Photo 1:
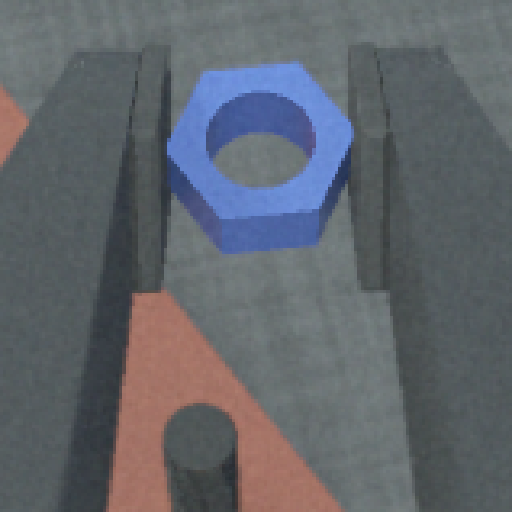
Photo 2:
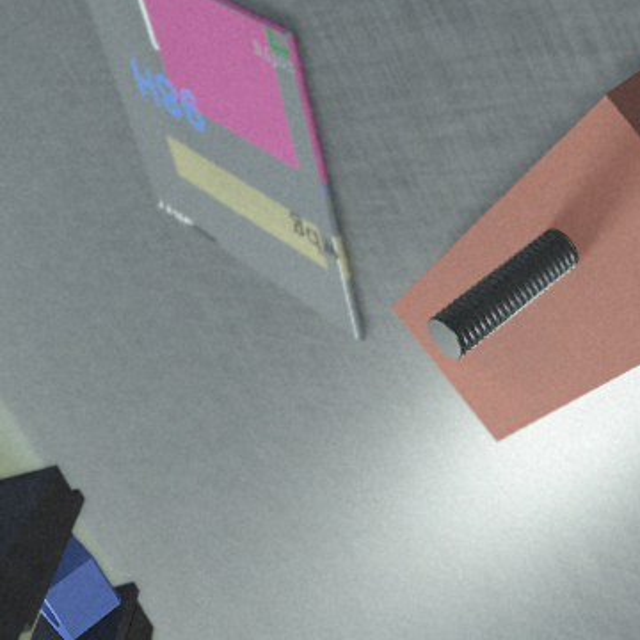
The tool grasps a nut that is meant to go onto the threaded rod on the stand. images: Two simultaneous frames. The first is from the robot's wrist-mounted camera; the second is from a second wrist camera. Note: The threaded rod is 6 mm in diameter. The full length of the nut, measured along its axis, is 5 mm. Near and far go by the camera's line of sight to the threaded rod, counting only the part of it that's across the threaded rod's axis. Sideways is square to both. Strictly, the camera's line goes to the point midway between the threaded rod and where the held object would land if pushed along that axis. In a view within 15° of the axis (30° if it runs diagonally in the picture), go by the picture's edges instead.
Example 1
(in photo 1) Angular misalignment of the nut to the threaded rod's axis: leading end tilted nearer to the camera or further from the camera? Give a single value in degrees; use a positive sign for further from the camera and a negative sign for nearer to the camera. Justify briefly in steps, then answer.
If it were straight, the nut would be seen about 27° from end-on
It's seen about 27° from end-on
Its back end leans 27 - 27 = 0°
Answer: 0

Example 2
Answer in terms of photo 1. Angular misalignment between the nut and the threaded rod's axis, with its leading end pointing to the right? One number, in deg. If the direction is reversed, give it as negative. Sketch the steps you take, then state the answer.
Leading end at x=260, y=179
10 mm back along its center line: x=260, y=98
If it were straight, that would be at x=260, y=98
The difference has a component of 0.0 px to the right
At about 18.02 px/mm, that's 0.0 / 18.02 = 0.0 mm
Its back end leans asin(0.0 / 10) = 0° that way
Answer: 0
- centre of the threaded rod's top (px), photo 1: x=199, y=436
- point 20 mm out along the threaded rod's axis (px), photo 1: x=191, y=336
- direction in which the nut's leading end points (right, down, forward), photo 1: [-0.01, 0.45, 0.90]
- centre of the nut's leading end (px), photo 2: x=88, y=562
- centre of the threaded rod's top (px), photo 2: x=443, y=339
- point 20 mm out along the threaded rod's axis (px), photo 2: x=308, y=444
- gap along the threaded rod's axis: 44.1 mm
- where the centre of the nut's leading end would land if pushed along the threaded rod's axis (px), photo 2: x=431, y=305
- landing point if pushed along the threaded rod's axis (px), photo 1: x=262, y=435

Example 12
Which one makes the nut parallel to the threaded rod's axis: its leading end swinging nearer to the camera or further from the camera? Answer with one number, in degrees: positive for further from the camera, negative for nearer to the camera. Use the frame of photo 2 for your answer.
0
